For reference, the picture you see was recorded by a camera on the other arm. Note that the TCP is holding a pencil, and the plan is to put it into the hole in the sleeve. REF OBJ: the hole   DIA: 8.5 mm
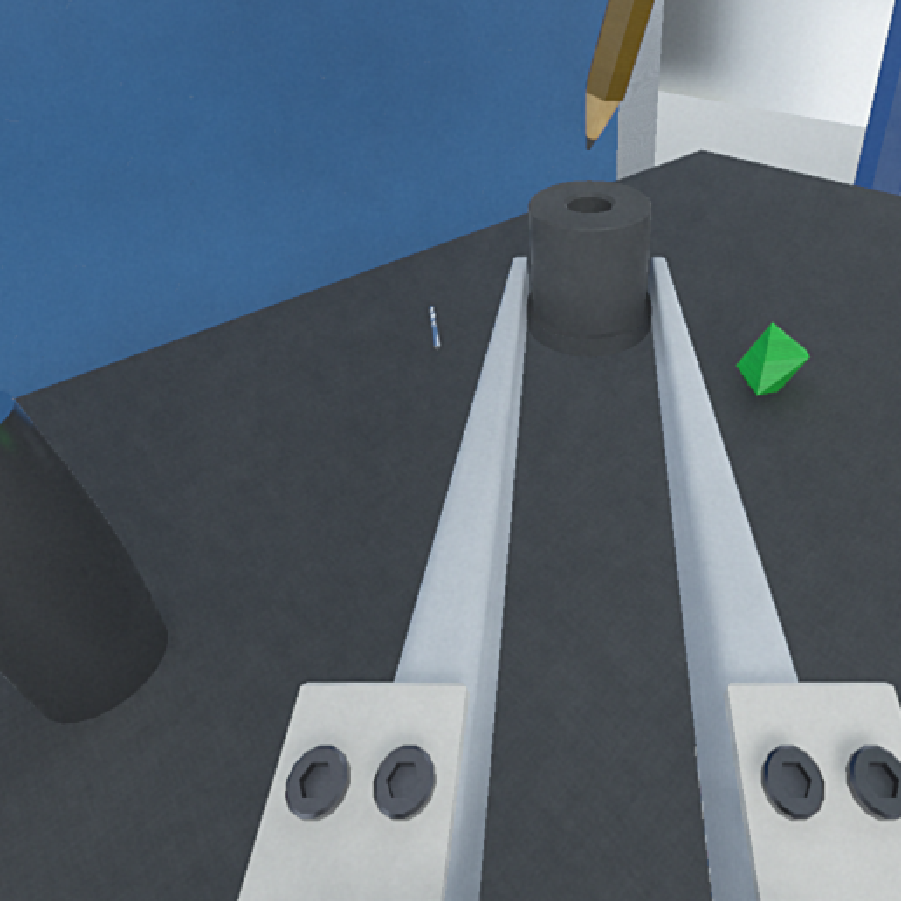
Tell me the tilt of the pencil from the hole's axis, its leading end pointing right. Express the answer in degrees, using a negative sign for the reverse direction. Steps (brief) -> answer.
Leading end at [587, 149]
20 mm back along its center line: [618, 44]
If it were straight, that would be at [588, 36]
The difference has a component of 29.6 px right
At about 5.84 px/mm, that's 29.6 / 5.84 = 5.1 mm
Its back end leans asin(5.1 / 20) = 15° that way, so its leading end points left
So: -15

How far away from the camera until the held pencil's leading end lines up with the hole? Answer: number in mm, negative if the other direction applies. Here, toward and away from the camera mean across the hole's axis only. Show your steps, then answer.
Leading end at [587, 149], hole at [589, 202]
Gap along the axis ≈ 8.2 mm
Pushed straight in, it lands at [587, 189]
Its miss has a component of 12.3 px farther from the camera
Scale that way ≈ 2.03 px/mm
Offset = 12.3 / 2.03 = 6.1 mm
So: -6.1

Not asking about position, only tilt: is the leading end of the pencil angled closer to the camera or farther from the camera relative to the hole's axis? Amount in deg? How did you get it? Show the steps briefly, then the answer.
If it were straight, the pencil would be seen about 71° from end-on
It's seen about 64° from end-on
Its back end leans 71 - 64 = 7° closer to the camera, so its leading end points farther from the camera
So: Farther, 7 deg
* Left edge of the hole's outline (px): [567, 202]
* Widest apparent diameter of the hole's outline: 45 px
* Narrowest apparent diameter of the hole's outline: 18 px
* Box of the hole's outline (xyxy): [567, 193, 612, 211]
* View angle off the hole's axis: 67 deg
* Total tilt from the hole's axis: 17 deg
